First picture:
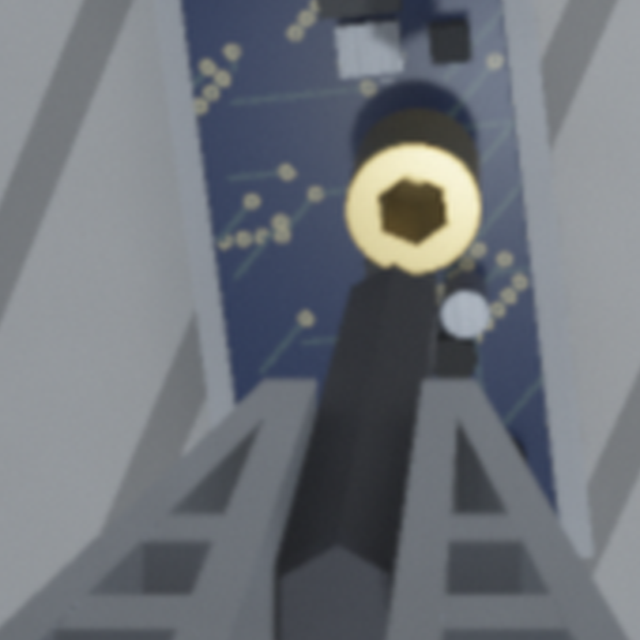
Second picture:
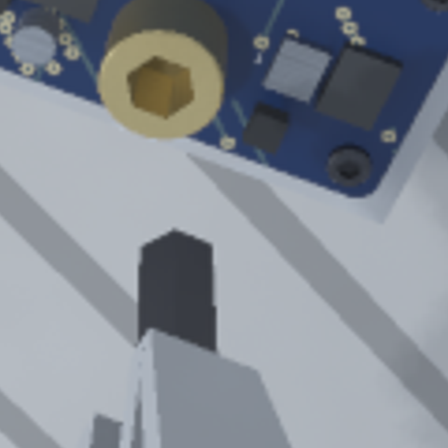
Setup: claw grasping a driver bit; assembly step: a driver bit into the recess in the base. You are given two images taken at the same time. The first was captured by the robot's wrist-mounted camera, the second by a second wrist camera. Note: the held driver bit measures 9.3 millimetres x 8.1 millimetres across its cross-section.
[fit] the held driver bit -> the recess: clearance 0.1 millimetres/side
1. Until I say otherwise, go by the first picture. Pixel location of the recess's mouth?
x=413, y=209

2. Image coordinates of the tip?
x=394, y=308

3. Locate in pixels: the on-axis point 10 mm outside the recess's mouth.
x=408, y=247

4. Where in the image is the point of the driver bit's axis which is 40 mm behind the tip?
x=346, y=563

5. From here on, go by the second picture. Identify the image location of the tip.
x=177, y=259

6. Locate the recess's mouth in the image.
x=160, y=87

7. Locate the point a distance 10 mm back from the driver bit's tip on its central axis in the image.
x=177, y=316

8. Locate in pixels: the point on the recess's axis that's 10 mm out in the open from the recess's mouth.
x=153, y=127

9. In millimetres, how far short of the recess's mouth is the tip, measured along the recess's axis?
34 mm

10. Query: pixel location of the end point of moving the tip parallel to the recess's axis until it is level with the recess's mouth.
x=198, y=105

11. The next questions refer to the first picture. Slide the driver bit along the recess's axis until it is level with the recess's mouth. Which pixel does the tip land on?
x=411, y=165

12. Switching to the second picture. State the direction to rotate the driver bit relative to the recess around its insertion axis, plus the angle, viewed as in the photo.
counterclockwise, 6°

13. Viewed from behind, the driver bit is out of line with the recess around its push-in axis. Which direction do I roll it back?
Counterclockwise

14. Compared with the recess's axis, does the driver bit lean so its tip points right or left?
Left

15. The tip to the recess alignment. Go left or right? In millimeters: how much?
Left, 5 mm

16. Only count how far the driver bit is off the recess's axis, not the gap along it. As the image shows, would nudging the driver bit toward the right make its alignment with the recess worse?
Yes

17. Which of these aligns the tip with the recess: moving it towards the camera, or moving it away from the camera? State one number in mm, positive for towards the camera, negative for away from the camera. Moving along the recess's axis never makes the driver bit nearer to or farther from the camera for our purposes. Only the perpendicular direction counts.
2

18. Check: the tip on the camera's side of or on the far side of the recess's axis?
Far side
